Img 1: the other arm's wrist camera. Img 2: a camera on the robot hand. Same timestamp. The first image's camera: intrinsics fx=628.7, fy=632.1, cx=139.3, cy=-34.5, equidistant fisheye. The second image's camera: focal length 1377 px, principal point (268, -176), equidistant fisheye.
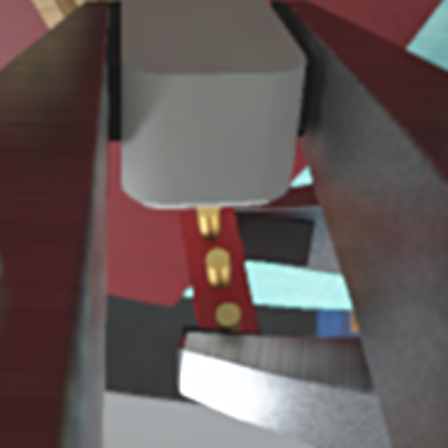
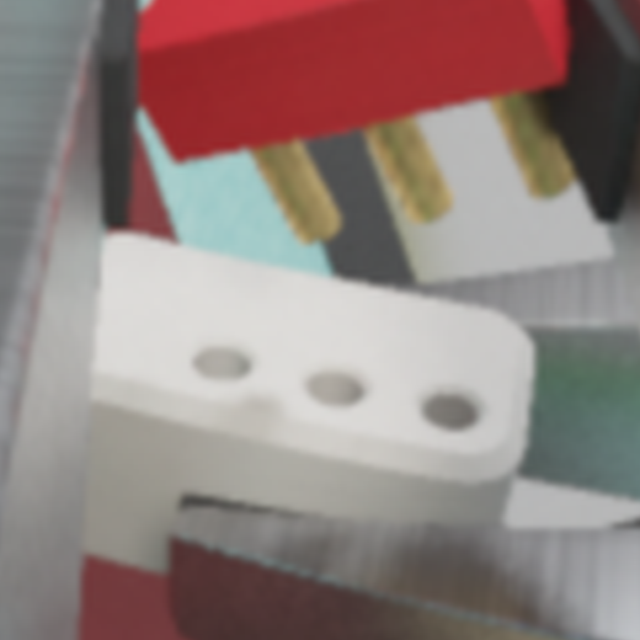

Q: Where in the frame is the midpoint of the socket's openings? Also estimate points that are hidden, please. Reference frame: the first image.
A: (227, 150)
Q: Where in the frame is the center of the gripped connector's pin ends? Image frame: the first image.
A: (217, 259)
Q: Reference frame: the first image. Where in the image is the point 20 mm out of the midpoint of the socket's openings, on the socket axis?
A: (220, 231)
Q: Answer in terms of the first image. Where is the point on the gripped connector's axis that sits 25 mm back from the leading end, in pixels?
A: (220, 293)
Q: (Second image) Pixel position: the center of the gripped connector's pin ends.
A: (431, 207)
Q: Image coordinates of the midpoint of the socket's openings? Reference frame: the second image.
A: (335, 384)
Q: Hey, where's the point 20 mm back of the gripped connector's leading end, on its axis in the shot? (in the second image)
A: (350, 40)
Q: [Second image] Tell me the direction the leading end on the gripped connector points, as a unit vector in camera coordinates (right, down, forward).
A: [0.41, 0.86, 0.31]
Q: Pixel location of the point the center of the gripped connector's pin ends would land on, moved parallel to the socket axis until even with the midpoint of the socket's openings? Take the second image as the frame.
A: (395, 388)
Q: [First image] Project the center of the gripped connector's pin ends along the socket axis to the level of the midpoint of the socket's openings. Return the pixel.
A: (226, 167)
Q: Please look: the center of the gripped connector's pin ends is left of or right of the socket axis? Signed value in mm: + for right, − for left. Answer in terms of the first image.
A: 0
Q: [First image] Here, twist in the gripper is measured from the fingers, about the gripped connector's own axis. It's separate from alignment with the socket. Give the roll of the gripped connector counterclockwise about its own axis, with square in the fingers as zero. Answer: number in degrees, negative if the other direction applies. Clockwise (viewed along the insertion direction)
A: -19
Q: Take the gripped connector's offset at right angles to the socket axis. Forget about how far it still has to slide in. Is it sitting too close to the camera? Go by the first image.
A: Yes
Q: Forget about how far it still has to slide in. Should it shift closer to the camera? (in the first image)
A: No
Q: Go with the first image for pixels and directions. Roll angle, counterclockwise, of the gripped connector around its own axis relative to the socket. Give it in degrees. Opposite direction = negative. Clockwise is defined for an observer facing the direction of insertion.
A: -3
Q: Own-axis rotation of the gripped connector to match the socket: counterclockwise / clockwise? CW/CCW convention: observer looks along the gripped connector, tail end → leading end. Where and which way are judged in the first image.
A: Counterclockwise
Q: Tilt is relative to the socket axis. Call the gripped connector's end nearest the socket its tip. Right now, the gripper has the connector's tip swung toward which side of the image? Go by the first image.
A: Left
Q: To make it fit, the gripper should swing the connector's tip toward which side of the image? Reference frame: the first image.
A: Right
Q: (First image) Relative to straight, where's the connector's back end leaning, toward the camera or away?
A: It's leaning away from the camera.
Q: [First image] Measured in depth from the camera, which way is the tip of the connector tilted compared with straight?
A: Toward the camera
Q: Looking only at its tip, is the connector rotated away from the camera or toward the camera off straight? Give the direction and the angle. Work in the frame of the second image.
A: Away from the camera, 9°
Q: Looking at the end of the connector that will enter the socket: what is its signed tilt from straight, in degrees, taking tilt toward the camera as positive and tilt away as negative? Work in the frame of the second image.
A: -9°
